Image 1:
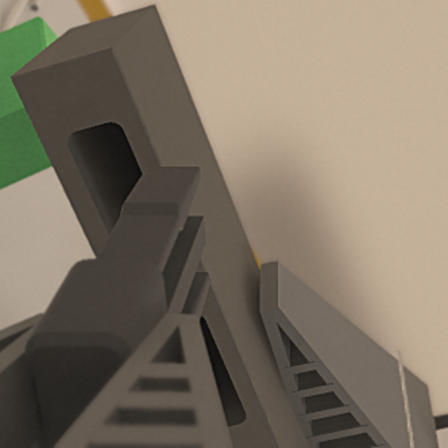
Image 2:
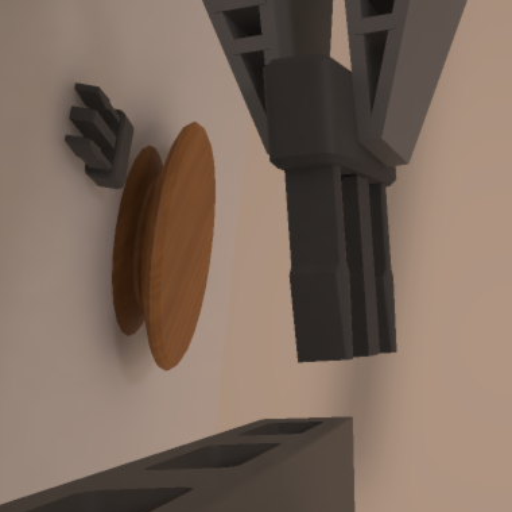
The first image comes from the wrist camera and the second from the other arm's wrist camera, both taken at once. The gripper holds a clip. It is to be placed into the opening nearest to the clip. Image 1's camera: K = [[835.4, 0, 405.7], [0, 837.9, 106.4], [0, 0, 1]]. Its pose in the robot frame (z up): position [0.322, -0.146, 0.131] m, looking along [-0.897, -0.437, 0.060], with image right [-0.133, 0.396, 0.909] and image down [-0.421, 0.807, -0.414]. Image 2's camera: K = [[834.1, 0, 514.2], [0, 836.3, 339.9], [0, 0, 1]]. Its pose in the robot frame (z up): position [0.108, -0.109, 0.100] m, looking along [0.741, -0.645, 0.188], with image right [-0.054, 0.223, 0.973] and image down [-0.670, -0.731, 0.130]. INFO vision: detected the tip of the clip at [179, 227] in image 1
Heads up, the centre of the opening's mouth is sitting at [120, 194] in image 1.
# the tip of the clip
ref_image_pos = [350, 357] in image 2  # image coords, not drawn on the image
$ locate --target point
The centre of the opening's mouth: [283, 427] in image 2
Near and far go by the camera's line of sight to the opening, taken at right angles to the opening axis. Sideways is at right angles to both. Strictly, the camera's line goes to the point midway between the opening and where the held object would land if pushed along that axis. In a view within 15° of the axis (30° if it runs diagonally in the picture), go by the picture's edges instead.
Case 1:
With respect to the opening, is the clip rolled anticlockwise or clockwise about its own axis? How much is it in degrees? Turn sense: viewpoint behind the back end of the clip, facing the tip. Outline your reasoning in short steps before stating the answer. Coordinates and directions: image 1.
Across its tip, its midline runs from [153, 227] to [205, 227]
Matched to the opening, that would run from [155, 233] to [203, 221]
So it's rolled about 17° clockwise
Final answer: 17° clockwise
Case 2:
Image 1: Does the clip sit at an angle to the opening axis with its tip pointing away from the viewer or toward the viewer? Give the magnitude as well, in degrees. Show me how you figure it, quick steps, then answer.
If it were straight, the clip would be seen about 31° from end-on
It's seen about 34° from end-on
Its back end leans 34 - 31 = 3° away from the viewer, so its tip points toward the viewer
Final answer: 3° toward
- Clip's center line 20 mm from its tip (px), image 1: [145, 308]
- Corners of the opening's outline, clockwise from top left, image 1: [62, 135], [118, 119], [175, 250], [122, 265]
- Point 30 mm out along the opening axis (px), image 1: [60, 297]
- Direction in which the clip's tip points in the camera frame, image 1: [-0.03, -0.40, 0.92]
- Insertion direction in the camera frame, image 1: [-0.05, -0.35, 0.94]
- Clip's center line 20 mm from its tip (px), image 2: [342, 228]
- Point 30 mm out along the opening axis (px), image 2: [280, 239]
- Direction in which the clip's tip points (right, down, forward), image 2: [0.06, 1.00, 0.03]
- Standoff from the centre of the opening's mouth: 11.0 mm
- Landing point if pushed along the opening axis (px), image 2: [352, 427]
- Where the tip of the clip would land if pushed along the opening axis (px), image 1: [192, 195]
